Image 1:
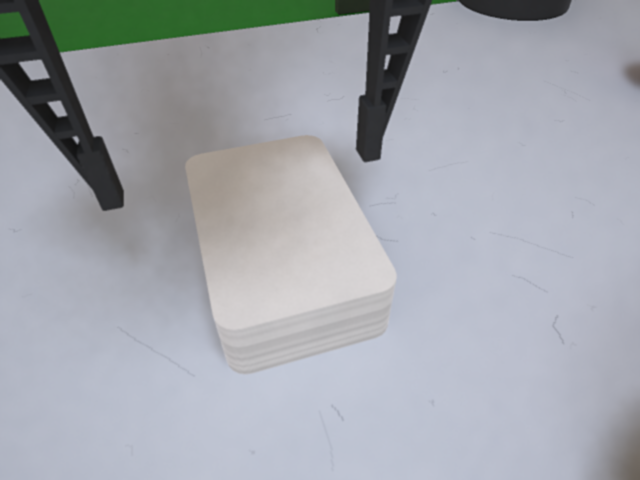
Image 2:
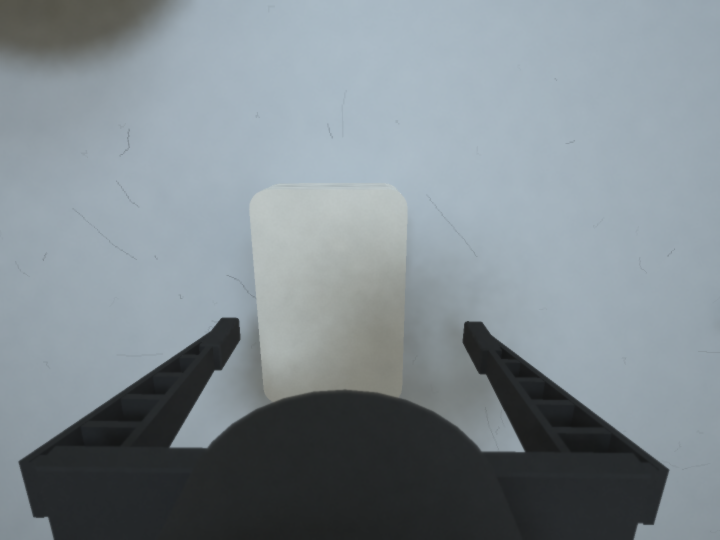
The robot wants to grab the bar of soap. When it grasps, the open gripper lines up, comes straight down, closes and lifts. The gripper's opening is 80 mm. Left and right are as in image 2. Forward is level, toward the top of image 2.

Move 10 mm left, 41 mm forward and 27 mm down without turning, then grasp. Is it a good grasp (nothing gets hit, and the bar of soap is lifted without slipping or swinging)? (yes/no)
yes

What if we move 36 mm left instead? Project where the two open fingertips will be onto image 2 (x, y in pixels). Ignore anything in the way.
[138, 329] and [361, 332]

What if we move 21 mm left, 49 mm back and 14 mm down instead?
[210, 420] and [398, 422]

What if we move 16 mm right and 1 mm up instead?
[284, 329] and [507, 333]

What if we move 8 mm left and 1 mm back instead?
[218, 330] and [440, 333]

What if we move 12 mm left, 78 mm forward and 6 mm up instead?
[170, 92] and [445, 97]
